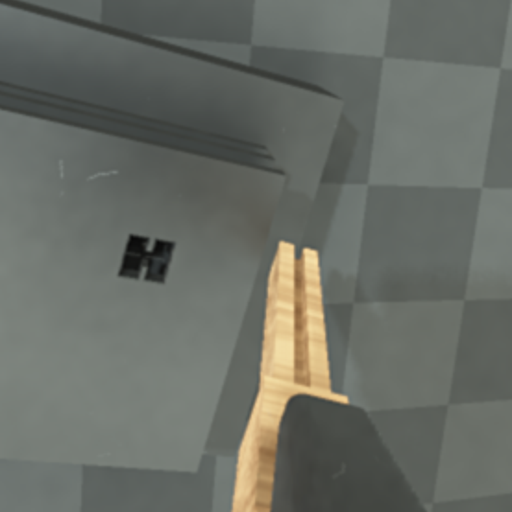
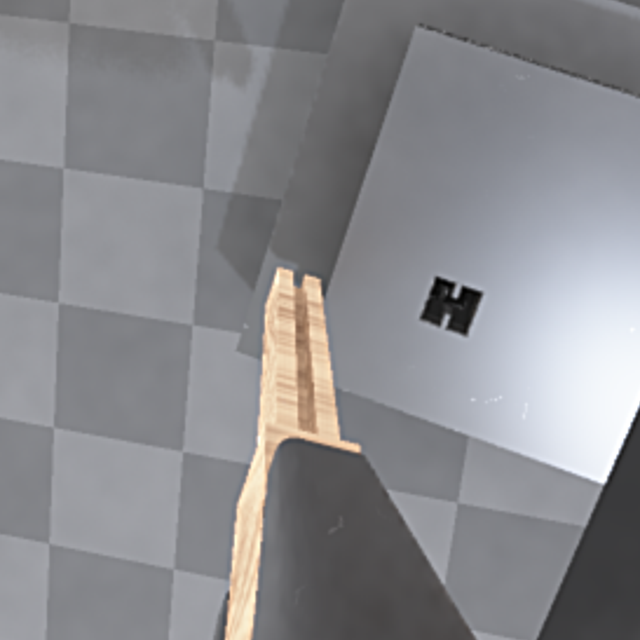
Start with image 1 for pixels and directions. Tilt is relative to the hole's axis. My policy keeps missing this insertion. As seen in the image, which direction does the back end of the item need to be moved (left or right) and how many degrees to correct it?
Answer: Right, 11 degrees
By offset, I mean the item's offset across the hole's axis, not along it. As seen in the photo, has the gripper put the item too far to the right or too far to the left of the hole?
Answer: It has put it too far to the right.
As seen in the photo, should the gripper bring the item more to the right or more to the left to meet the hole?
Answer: It should bring it more to the left.
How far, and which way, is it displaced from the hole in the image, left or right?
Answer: 32.8 mm right
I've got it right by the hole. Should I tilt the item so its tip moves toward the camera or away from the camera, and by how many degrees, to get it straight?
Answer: Tip toward the camera, 3°
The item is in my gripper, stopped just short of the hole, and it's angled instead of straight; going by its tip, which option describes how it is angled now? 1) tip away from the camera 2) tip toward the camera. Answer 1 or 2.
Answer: 1
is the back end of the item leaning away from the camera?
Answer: no
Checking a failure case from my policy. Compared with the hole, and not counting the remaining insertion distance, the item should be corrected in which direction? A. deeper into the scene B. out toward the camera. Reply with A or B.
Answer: B
